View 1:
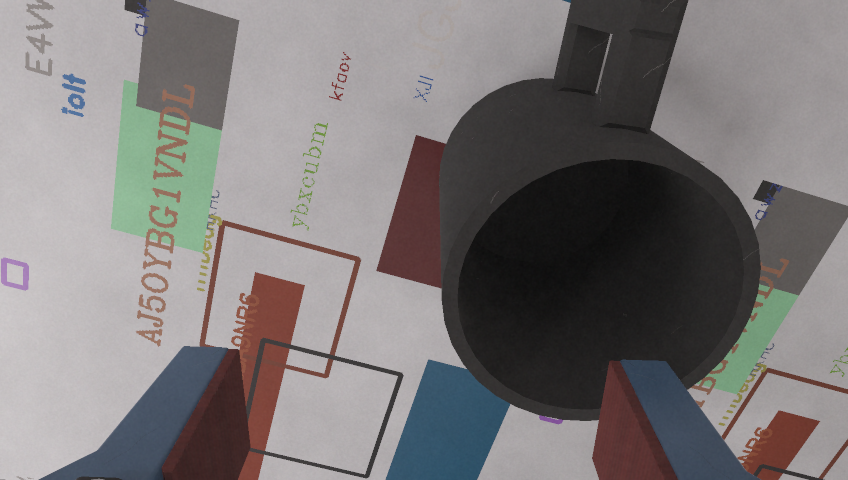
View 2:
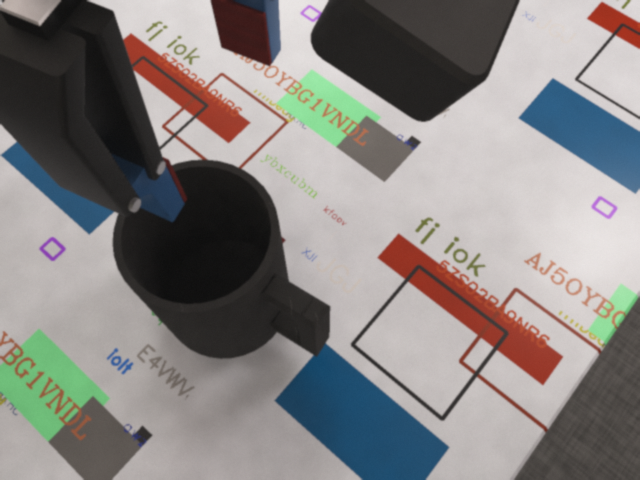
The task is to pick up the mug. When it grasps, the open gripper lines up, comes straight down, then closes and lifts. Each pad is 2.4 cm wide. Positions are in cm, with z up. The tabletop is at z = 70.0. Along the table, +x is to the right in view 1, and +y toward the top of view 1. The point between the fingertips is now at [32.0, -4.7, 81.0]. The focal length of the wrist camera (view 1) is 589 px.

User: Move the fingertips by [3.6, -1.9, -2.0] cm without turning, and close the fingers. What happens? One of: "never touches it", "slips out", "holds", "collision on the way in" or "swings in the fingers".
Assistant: never touches it
